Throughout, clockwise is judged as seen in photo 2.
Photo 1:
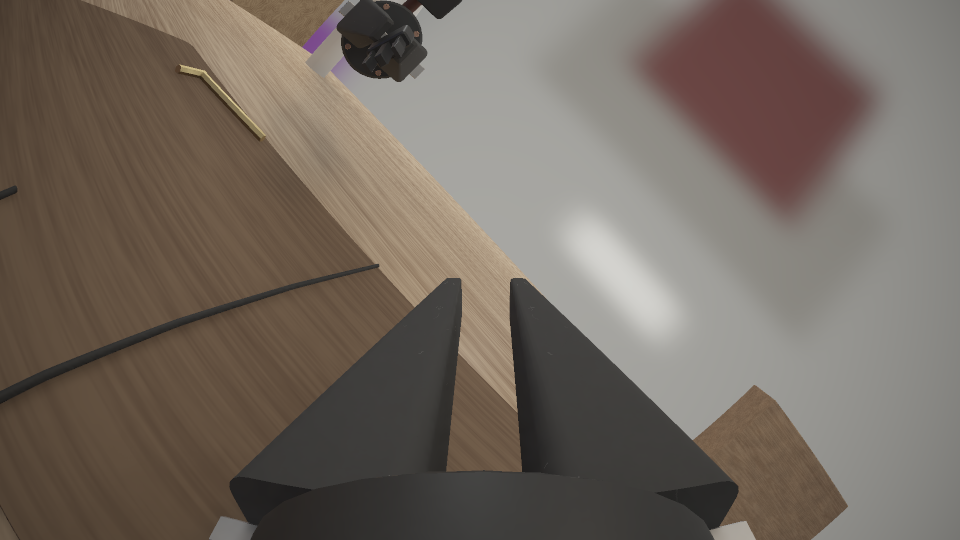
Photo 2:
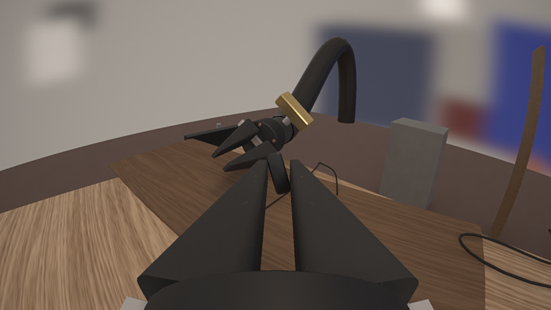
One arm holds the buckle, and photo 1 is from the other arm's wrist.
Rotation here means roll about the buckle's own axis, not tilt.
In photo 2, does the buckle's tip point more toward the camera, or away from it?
Away
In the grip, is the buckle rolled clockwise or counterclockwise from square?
Counterclockwise
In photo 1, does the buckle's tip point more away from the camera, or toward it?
Toward
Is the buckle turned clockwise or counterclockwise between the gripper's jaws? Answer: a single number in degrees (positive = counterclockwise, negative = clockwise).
16
